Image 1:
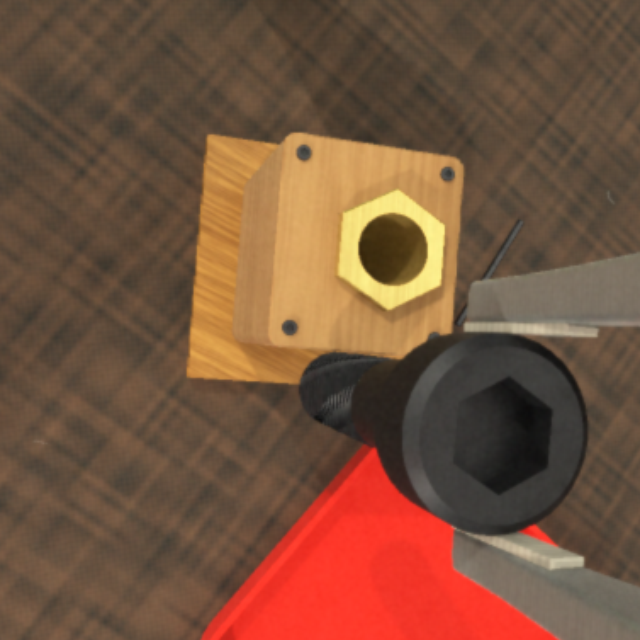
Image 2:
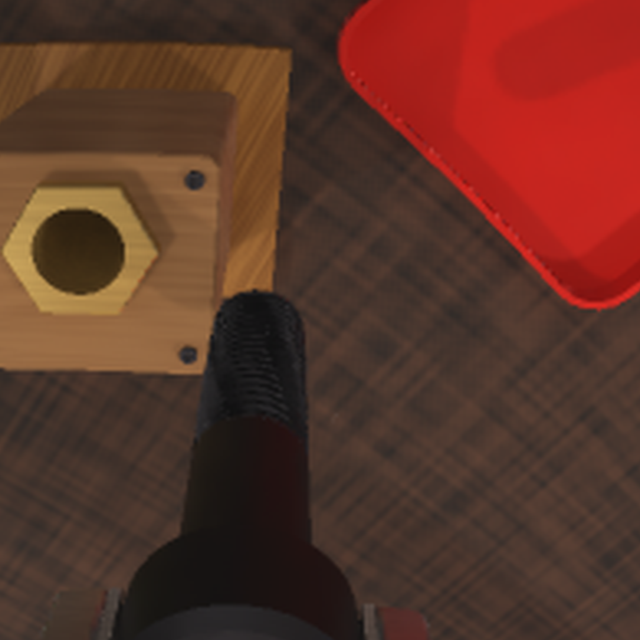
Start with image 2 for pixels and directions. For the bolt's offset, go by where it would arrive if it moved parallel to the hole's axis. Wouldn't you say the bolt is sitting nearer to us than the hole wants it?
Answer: No
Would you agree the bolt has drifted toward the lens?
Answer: No
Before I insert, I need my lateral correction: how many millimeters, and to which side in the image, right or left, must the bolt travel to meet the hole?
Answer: 41.5 mm, left
